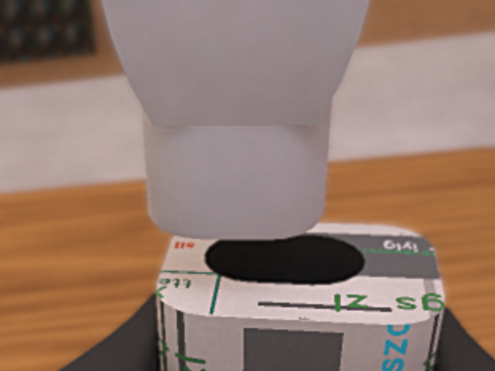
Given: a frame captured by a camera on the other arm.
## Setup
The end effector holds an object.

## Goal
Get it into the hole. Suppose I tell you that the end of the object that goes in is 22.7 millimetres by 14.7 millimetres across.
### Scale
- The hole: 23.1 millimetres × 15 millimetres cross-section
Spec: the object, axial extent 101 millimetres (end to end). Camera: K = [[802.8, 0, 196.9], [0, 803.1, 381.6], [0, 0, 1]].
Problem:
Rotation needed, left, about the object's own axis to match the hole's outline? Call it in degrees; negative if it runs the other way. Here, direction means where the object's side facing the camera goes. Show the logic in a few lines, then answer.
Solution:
Across its leading end, its midline runs from (153, 214) to (318, 215)
Matched to the hole, that would run from (154, 211) to (318, 217)
So it's rolled about 4° right
Answer: 4
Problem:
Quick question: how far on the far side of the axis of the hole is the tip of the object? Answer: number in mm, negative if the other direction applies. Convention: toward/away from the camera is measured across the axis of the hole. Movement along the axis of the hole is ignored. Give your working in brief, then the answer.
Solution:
Leading end at (235, 214), hole at (283, 257)
Gap along the axis ≈ 10.2 mm
Pushed straight in, it lands at (235, 283)
Its miss has a component of 26.1 px towards the camera
Scale that way ≈ 3.51 px/mm
Offset = 26.1 / 3.51 = 7.4 mm
Answer: -7.4
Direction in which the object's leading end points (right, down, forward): [0.02, 0.80, 0.60]
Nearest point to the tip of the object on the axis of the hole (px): (286, 191)
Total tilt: 0 degrees
